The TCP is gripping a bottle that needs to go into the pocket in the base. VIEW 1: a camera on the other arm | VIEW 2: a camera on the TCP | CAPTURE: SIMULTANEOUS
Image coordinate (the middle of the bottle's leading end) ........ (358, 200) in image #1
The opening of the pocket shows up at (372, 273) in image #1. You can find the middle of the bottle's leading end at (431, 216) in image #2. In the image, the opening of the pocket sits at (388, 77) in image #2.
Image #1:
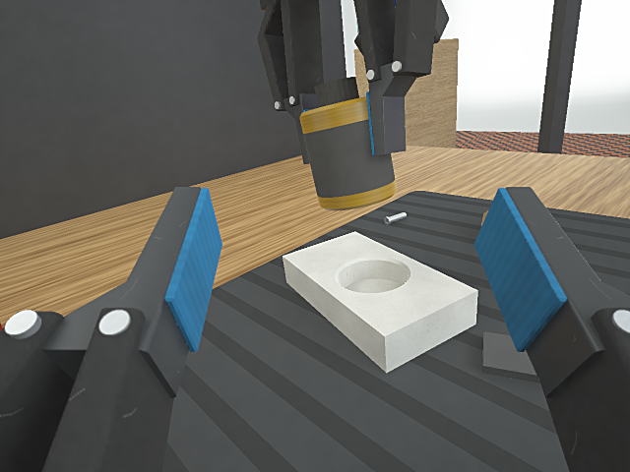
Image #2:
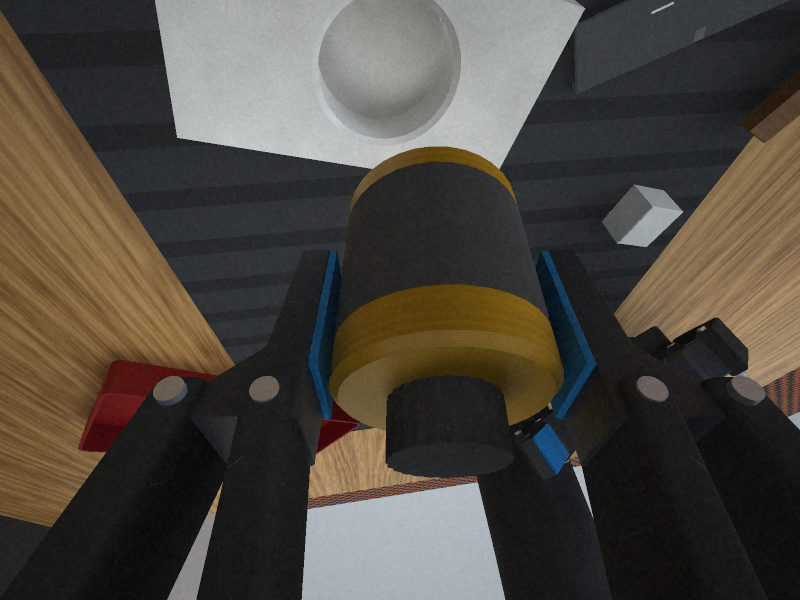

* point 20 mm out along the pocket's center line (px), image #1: (370, 247)
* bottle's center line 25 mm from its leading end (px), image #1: (350, 159)
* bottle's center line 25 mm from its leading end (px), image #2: (435, 281)
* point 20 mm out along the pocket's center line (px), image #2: (396, 104)
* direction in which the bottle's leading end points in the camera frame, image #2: [0.00, -0.79, 0.61]
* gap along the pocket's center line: 59.2 mm
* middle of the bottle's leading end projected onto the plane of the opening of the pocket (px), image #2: (400, 116)
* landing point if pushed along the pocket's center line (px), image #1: (364, 283)
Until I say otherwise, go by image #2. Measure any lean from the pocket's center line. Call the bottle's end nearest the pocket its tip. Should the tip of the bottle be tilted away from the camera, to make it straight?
No
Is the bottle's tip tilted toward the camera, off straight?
No.
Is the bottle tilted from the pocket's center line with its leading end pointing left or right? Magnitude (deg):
right, 8°
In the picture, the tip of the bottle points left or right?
right
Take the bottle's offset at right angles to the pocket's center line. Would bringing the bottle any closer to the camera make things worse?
No
